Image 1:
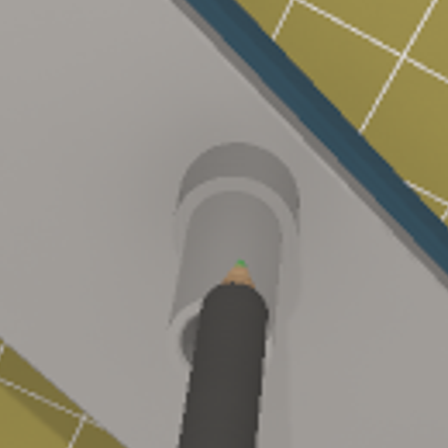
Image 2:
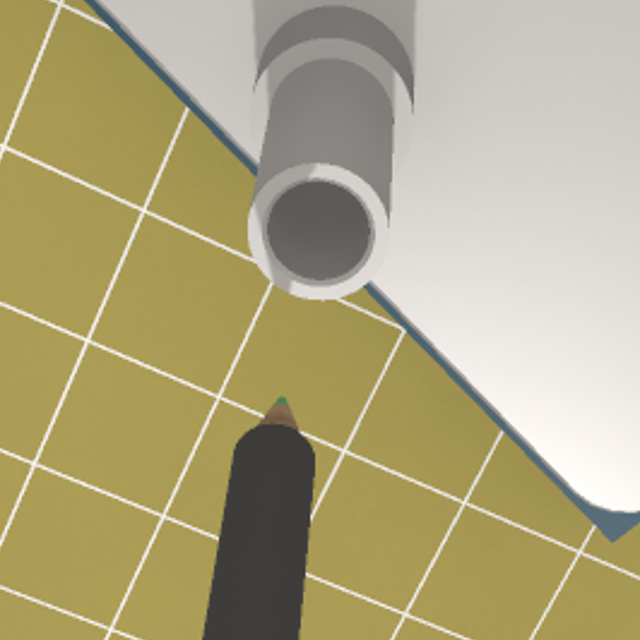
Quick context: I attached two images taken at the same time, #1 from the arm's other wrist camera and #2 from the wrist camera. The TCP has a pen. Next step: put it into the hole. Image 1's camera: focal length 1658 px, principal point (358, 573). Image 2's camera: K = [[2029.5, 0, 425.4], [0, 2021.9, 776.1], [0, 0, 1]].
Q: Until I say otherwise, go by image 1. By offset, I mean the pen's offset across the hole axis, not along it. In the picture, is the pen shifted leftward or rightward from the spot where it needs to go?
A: It's shifted rightward.

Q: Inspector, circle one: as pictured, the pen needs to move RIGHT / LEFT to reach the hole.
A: Left

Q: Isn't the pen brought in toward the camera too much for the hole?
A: Yes

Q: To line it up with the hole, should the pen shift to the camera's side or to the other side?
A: the other side

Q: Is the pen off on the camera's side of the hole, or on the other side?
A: the camera's side
